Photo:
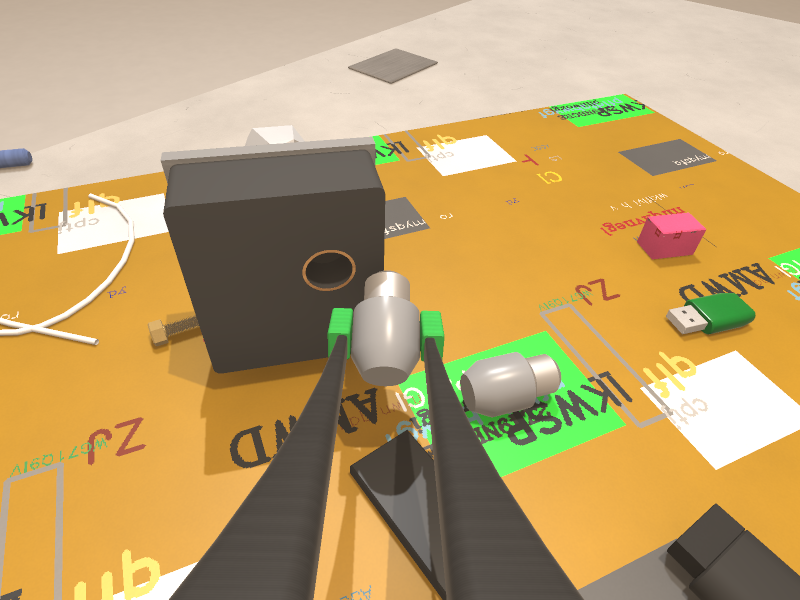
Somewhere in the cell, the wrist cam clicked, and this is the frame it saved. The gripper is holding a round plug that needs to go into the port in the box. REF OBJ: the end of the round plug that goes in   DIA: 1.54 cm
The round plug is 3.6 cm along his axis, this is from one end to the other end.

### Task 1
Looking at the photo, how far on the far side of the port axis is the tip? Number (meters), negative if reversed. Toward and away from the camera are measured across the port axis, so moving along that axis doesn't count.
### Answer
0.007

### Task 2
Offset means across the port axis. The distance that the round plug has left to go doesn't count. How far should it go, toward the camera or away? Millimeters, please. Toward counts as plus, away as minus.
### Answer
+7 mm

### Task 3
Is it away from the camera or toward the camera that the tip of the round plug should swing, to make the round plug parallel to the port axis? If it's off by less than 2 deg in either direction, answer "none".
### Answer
Away

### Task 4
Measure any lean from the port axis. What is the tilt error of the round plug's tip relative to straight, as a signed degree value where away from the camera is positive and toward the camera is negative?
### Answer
-11.1°

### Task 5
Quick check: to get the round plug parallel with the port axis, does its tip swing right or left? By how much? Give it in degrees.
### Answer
Left, 15.0 deg

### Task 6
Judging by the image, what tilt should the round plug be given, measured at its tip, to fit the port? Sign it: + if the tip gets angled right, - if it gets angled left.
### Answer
-15.0°

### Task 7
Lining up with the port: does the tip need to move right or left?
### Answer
Left

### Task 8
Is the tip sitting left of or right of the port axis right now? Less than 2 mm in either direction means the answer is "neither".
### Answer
Right

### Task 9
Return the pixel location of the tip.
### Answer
x=387, y=279

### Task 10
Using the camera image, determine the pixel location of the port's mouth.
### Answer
x=329, y=271

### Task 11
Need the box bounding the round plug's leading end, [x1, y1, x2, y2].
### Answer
[372, 270, 403, 288]

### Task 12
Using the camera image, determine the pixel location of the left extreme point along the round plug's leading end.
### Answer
x=372, y=280

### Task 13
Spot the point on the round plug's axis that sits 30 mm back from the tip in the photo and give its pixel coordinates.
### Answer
x=385, y=357

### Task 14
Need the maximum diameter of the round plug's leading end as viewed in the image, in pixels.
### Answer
31 px

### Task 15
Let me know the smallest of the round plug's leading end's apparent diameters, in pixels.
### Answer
18 px

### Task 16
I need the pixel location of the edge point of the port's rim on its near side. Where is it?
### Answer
x=323, y=253

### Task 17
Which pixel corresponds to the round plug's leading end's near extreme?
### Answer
x=384, y=270

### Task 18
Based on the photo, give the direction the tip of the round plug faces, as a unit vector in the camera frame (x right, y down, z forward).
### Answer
[0.01, -0.84, 0.55]

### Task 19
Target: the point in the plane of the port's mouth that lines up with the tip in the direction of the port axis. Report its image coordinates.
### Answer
x=385, y=272
